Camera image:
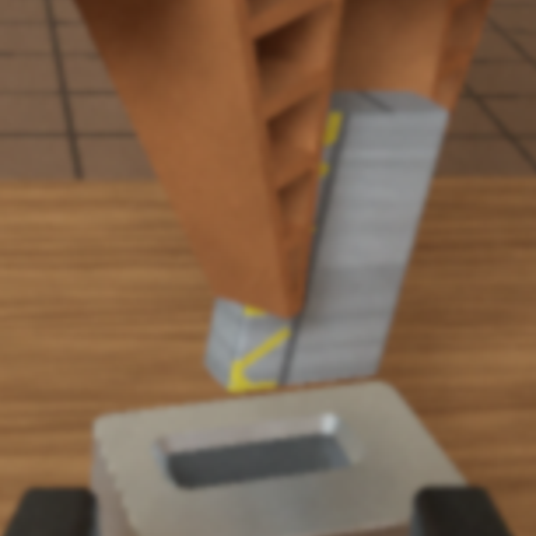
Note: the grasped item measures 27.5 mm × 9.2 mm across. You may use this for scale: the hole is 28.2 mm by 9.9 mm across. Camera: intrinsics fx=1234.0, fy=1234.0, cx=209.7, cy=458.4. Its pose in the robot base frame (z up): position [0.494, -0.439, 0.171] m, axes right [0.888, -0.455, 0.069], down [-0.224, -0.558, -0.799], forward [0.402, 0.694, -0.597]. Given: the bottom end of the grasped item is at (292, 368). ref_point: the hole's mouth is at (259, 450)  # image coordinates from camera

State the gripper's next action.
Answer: Swing the grasped item's upper end 5.3° left and 3.9° towards the camera, pivoting on its lower end. Twist it 8.8° clockwise, as seen from its upper end. Shift the grasped item 3.4 mm left and 10.8 mm towards the camera. Then push it straight in.
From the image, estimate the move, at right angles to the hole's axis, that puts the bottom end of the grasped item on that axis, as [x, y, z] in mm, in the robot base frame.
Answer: [-8.8, -7.1, 0.0]
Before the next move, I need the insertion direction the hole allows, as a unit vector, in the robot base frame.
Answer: [0.00, 0.00, -1.00]
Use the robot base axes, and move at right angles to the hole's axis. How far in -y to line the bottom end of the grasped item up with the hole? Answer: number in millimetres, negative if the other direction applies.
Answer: 7.1
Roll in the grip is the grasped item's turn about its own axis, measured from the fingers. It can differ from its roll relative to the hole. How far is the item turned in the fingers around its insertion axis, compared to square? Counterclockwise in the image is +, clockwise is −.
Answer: -29.0°
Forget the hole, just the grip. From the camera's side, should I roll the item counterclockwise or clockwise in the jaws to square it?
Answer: counterclockwise
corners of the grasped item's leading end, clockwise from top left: (200, 361), (349, 346), (380, 374), (227, 392)
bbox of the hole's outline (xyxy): [160, 420, 357, 482]
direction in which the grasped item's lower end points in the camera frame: [-0.17, 0.82, 0.54]
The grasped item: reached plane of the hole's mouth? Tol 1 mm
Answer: no
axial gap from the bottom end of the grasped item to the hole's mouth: 8.4 mm
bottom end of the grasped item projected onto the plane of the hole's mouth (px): (286, 413)
